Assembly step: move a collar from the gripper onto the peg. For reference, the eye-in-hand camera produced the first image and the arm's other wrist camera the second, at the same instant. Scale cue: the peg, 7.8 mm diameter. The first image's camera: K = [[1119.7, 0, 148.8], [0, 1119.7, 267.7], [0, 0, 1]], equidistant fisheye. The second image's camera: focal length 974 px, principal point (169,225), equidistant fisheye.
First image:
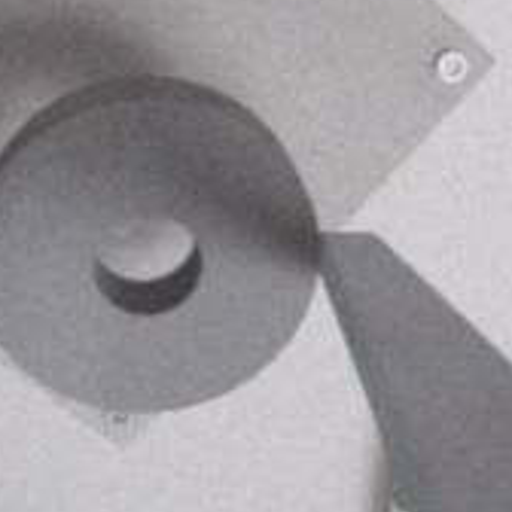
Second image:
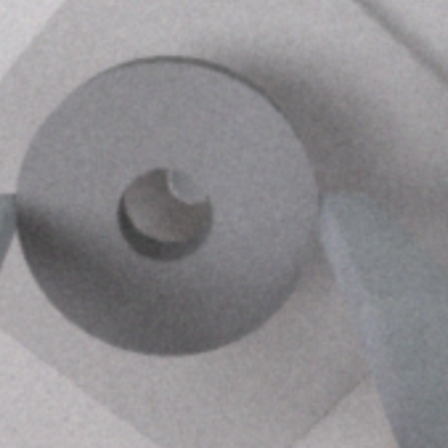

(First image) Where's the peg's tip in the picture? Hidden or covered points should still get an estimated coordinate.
(115,209)
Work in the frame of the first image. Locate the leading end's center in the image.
(143,233)
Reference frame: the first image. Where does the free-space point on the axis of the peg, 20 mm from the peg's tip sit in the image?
(113,268)
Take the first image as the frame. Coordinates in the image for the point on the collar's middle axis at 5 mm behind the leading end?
(145,250)
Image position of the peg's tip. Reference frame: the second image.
(193,180)
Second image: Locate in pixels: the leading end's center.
(169,198)
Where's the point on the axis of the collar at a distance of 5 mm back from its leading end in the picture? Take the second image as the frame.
(167,207)
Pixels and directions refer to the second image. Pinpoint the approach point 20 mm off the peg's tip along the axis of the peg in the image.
(194,224)
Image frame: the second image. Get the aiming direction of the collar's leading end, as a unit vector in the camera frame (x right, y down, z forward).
[0.06, -0.27, 0.96]
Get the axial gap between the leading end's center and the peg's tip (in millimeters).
8.8 mm
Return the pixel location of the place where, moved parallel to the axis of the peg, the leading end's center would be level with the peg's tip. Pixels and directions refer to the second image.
(170,180)
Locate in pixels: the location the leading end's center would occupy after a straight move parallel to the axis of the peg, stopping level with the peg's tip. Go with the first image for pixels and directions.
(142,209)
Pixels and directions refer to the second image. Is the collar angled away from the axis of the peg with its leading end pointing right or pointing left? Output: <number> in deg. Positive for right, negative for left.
2
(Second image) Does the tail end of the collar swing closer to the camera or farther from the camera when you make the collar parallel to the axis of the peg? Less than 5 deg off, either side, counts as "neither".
neither
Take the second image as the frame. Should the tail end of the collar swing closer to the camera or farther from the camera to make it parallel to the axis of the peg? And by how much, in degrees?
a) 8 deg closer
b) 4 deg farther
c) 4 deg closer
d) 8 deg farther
b
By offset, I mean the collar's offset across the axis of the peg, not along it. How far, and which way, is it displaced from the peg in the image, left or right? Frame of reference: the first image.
3.5 mm right
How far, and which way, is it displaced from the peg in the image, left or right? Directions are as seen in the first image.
3.5 mm right
